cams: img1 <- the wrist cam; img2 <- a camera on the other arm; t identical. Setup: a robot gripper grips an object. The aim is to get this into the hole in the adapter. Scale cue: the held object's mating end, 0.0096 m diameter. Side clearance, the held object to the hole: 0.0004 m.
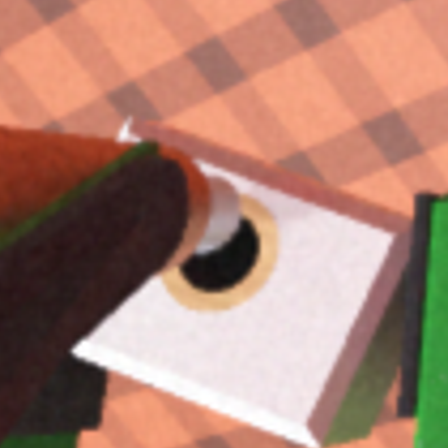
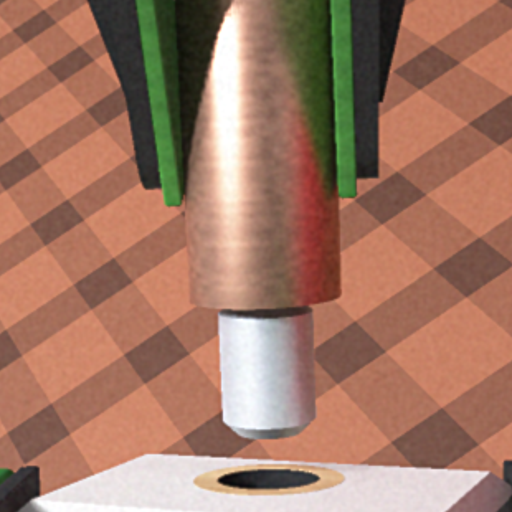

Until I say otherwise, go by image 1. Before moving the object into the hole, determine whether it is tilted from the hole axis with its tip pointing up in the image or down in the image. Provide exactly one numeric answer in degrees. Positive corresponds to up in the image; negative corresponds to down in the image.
4

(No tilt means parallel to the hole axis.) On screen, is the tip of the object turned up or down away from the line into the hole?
up

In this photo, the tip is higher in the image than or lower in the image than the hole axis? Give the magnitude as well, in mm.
4.5 mm higher
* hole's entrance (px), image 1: (219,251)
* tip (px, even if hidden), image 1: (208,212)
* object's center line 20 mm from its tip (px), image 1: (110,210)
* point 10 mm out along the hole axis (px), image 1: (176,246)
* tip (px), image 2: (269,431)
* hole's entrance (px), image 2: (268,479)
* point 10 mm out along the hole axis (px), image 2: (265,380)
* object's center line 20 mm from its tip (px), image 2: (262,238)
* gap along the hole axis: 4.1 mm
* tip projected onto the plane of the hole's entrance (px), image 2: (271,470)
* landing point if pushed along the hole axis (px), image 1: (225,215)
